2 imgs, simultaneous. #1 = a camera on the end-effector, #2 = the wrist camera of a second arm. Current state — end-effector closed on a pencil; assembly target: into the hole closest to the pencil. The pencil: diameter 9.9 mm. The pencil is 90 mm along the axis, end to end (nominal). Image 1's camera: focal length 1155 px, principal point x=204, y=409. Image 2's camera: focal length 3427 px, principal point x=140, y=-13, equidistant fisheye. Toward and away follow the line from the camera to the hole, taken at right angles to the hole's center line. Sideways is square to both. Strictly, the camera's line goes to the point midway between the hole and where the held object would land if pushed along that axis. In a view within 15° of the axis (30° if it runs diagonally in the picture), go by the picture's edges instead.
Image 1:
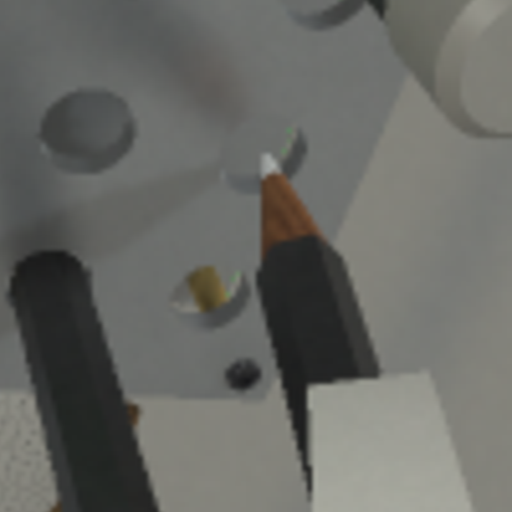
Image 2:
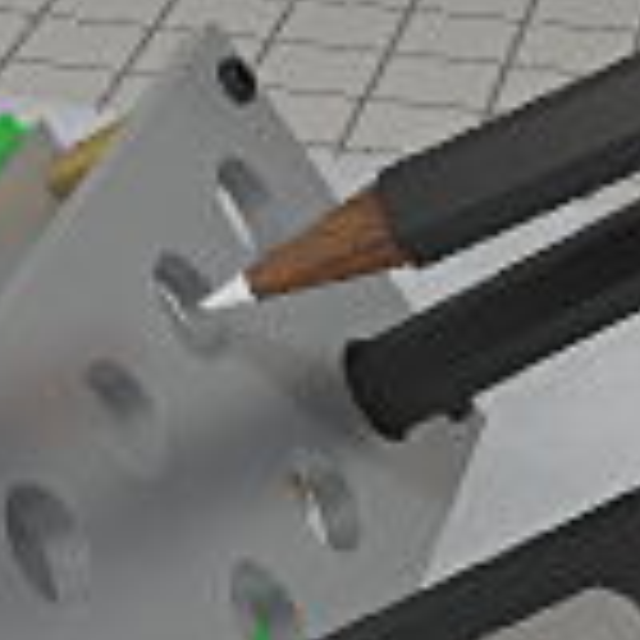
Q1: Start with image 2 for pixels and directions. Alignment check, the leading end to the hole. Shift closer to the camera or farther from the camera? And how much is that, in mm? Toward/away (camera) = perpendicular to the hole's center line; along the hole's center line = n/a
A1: Farther, 0.6 mm
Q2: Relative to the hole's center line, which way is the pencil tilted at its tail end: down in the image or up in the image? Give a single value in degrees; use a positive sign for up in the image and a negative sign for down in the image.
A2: -4
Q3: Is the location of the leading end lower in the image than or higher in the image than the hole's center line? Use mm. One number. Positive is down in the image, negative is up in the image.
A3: 0.5
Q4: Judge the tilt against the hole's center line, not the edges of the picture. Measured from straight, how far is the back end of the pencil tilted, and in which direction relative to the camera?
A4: 7°, away from the camera
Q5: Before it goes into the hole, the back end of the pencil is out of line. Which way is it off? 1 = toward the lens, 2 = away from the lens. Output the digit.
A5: 2
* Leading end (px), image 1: x=266, y=157
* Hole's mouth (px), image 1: x=262, y=155
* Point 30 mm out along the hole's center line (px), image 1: x=346, y=309
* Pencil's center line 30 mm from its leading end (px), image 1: x=316, y=330
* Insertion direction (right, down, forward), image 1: [-0.26, -0.69, 0.68]
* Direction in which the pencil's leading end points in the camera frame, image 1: [-0.14, -0.75, 0.65]
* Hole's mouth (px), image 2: x=192, y=307
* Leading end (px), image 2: x=205, y=306
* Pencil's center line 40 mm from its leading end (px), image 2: x=597, y=130
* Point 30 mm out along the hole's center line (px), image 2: x=462, y=163
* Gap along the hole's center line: 1.5 mm
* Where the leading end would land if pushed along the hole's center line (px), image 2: x=192, y=313
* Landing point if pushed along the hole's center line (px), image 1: x=262, y=150
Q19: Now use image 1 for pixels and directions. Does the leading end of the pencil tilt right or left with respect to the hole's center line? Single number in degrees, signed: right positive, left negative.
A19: 8
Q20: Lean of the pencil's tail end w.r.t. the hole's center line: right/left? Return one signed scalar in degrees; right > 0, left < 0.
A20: -8
